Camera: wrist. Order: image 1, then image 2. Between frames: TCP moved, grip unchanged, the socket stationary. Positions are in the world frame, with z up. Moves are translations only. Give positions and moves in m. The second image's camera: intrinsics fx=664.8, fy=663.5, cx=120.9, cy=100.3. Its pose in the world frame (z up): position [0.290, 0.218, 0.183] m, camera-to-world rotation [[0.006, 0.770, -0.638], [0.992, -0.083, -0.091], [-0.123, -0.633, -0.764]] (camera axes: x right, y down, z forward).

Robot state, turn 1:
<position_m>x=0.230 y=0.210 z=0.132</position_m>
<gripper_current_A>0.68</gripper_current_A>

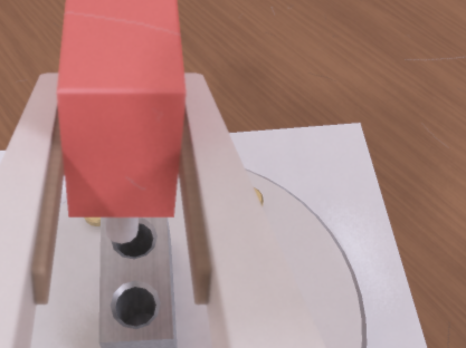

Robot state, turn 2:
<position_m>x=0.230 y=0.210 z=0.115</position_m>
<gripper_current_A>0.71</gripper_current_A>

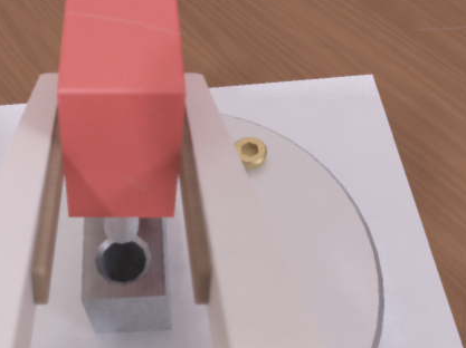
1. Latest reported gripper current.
0.71 A
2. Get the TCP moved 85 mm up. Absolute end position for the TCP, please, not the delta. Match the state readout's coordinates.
x=0.230 y=0.210 z=0.200
